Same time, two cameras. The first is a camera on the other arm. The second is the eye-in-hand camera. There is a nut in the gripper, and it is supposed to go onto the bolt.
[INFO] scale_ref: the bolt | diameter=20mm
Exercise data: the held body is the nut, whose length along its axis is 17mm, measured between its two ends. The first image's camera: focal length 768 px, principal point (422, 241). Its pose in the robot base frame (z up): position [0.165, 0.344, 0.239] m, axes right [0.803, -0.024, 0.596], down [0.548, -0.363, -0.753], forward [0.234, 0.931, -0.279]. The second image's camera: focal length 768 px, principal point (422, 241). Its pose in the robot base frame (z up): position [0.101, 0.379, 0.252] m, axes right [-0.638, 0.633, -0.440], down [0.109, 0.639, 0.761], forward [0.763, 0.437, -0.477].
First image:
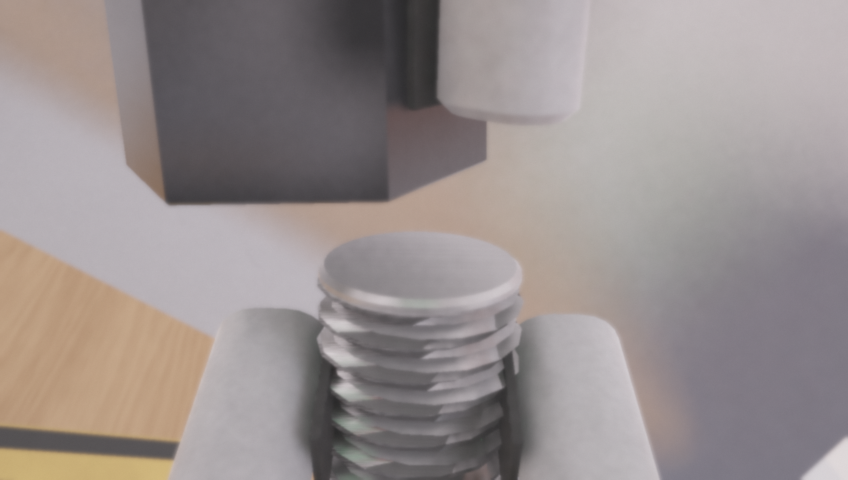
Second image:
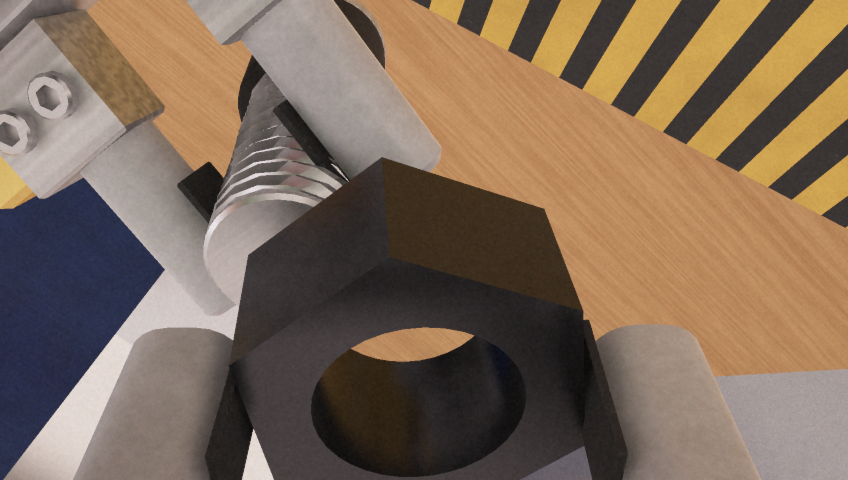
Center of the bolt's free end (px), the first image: (420, 261)
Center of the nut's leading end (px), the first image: (306, 165)
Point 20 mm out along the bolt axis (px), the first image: (425, 43)
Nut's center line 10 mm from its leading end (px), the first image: (300, 65)
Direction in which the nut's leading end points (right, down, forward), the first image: [0.02, 0.95, 0.30]
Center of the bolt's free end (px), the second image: (283, 262)
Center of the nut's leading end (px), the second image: (408, 295)
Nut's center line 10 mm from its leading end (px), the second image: (414, 357)
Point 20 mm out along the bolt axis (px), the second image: (260, 384)
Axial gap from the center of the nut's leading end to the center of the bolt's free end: 6.9 mm
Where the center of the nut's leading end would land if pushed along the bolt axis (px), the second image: (406, 259)
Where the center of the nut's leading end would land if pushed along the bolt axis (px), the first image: (308, 229)

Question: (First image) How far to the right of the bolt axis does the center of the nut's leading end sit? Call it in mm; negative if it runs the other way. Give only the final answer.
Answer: -11.1

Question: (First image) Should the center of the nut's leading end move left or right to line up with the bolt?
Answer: Right

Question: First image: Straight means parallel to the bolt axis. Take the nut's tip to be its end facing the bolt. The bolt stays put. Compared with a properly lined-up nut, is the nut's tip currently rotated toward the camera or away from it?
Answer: The tip is rotated 1.7° toward the camera.

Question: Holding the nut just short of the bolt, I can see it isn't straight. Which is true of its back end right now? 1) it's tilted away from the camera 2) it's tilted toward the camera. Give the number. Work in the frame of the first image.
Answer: 1

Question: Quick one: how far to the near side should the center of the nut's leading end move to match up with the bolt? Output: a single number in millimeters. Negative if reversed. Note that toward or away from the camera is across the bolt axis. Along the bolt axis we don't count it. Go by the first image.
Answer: 10.0

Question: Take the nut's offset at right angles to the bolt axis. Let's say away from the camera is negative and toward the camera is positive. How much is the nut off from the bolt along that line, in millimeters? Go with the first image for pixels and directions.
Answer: -10.0 mm

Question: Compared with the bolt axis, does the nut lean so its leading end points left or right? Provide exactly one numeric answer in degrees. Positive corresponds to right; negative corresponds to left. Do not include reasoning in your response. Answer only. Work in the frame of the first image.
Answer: 2.0

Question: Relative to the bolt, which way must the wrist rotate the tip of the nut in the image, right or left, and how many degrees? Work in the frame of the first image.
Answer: Left, 2.0 degrees

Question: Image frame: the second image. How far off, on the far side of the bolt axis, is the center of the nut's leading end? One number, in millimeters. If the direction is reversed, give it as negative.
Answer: -1.9

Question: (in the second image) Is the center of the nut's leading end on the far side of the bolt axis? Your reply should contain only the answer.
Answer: No

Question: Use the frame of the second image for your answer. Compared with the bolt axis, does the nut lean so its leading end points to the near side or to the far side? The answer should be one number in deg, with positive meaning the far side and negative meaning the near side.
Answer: 0.4
